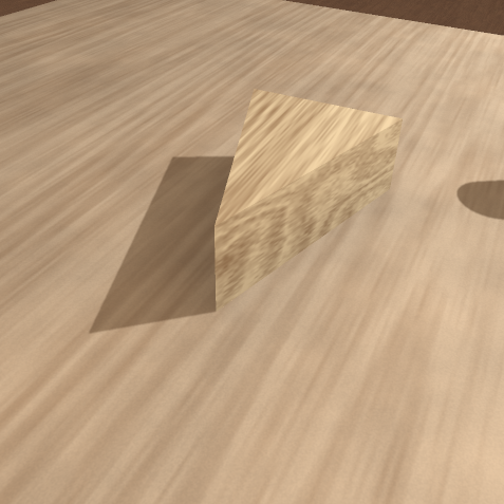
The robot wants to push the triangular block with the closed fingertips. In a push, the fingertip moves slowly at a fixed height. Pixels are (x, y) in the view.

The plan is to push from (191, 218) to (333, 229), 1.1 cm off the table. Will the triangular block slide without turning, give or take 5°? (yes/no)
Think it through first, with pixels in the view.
In the view, it goes mostly right.
The center of mass is at (294, 172). Projected to the push's height, it's at (293, 187).
The push's line passes below the center of mass.
Pushing right, below the center of mass, turns it counterclockwise.
Answer: no
